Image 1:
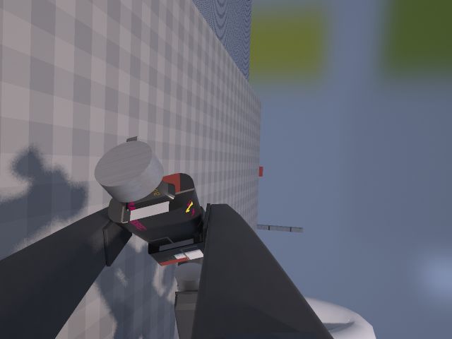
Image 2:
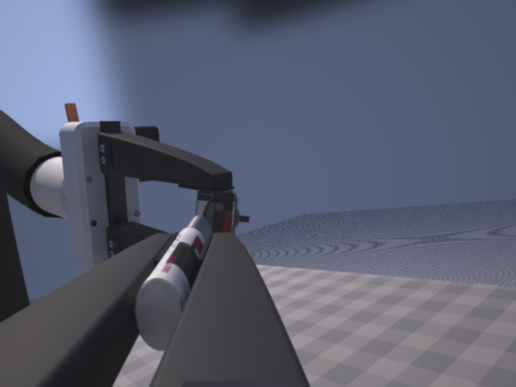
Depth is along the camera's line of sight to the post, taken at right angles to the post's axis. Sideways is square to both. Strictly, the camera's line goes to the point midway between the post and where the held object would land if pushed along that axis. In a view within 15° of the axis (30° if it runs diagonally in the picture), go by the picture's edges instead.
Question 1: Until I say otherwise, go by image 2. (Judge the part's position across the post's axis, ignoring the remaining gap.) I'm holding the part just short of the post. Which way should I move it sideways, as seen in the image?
Left.

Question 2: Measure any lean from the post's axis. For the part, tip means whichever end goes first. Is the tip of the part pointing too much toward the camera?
Yes

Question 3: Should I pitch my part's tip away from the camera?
Yes.

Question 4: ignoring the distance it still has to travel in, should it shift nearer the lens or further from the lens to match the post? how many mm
further from the lens, 1.8 mm

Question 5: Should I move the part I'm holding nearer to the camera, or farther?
I should move it farther.

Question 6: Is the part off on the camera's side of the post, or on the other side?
the camera's side

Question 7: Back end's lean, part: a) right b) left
a
